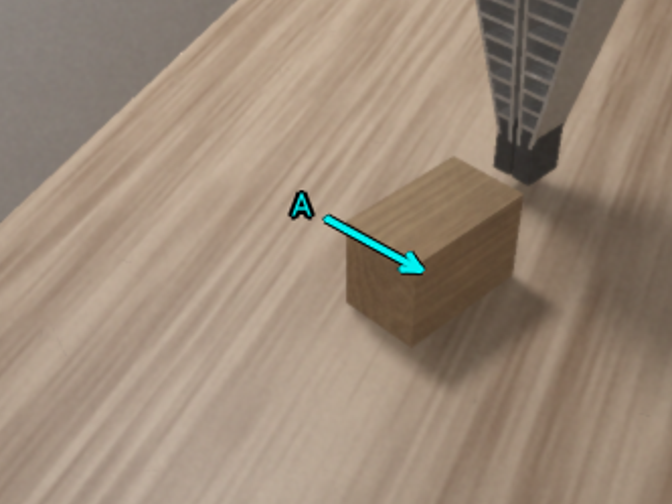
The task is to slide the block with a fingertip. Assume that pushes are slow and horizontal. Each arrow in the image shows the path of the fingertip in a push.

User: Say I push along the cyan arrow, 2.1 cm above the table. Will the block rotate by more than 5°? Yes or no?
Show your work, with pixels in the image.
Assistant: The push goes from (327, 218) to (419, 269).
In the image, it goes mostly right.
The center of mass is at (433, 249). Projected to the push's height, it's at (433, 243).
The push's line passes below the center of mass.
Pushing right, below the center of mass, turns it counterclockwise.
Answer: Yes
